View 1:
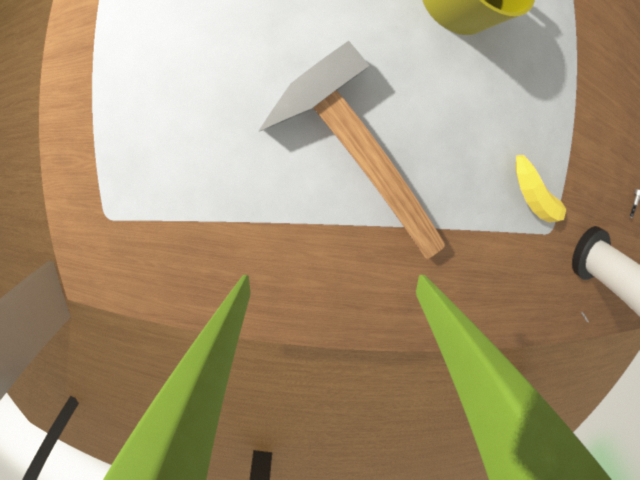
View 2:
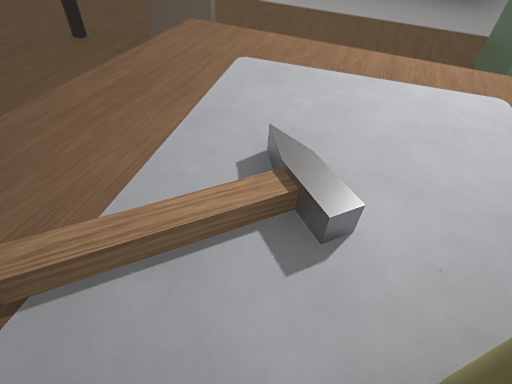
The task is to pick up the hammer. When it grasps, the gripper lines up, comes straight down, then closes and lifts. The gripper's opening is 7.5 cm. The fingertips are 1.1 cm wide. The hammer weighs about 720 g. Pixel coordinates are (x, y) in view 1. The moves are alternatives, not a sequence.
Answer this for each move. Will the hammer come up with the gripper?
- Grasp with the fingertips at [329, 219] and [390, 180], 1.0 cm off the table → No.
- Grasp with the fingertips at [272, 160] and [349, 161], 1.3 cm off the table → No.
